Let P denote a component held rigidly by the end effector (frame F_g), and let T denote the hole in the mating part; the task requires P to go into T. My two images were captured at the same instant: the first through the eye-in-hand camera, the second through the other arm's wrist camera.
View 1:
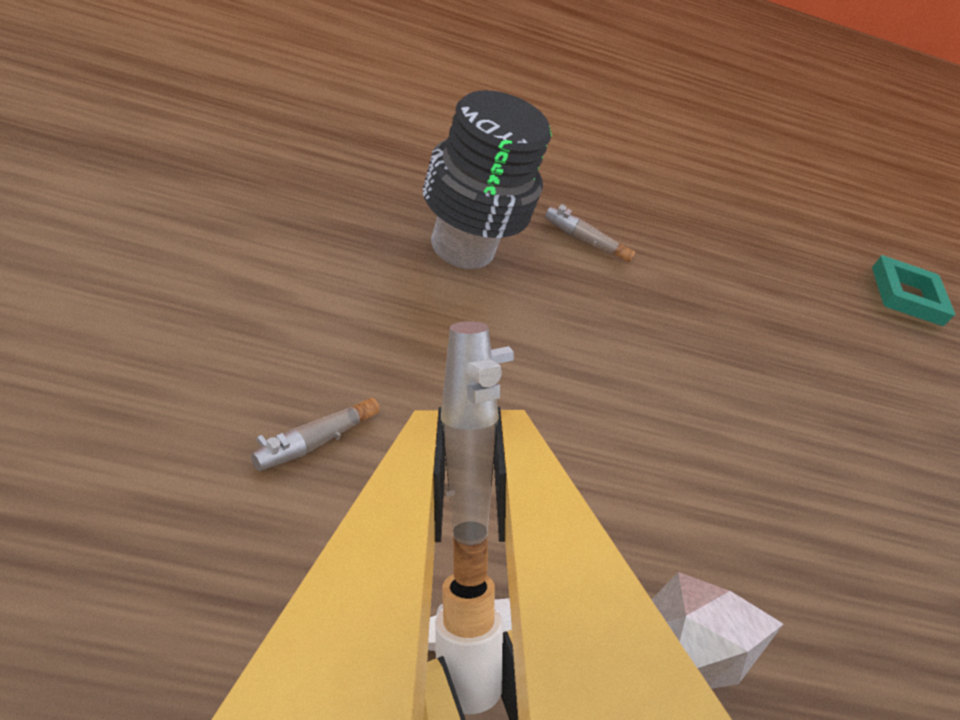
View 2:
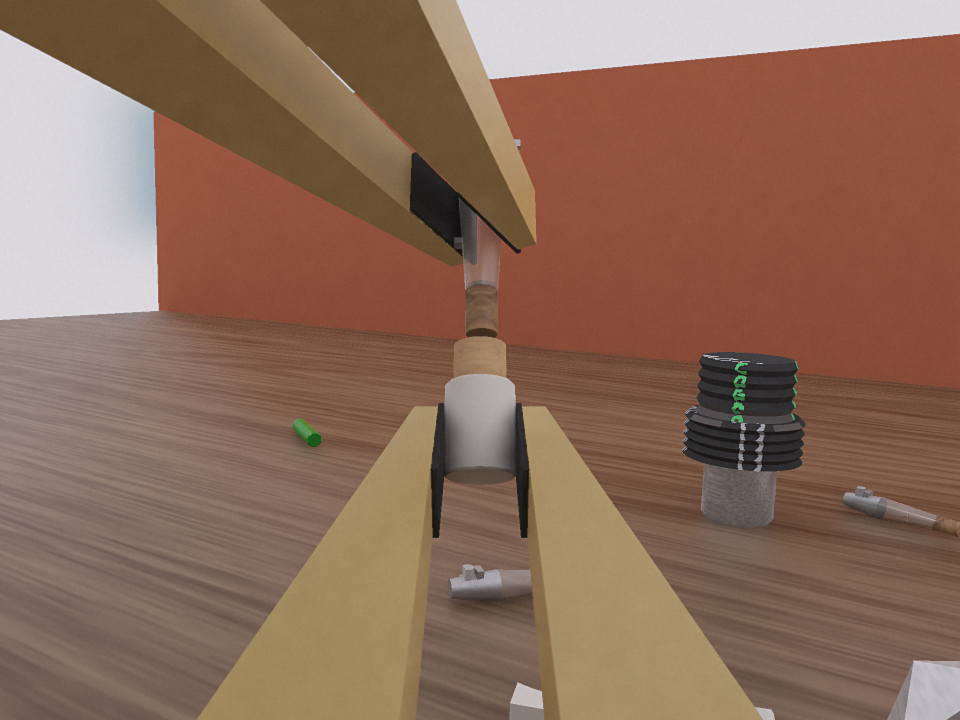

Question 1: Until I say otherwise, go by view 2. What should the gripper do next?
It's lined up and straight, so guide it straight in.
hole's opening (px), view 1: (468, 586)
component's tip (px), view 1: (470, 576)
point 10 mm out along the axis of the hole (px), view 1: (468, 539)
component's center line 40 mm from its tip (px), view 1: (469, 369)
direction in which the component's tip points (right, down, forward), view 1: [0.00, 0.93, 0.36]
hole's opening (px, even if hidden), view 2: (480, 346)
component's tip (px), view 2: (481, 334)
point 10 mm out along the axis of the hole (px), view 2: (480, 296)
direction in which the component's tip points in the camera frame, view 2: [0.00, 0.93, -0.37]
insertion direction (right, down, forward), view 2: [0.00, 0.93, -0.37]
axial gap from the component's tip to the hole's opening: 2 mm
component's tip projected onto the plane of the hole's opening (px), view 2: (481, 346)
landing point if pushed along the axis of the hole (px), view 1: (470, 586)
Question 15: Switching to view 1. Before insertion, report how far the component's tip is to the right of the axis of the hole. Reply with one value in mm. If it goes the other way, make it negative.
0
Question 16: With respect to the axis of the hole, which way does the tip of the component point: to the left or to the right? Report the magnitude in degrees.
0.0°
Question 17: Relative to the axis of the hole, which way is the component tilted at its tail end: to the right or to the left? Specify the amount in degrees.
0.0°
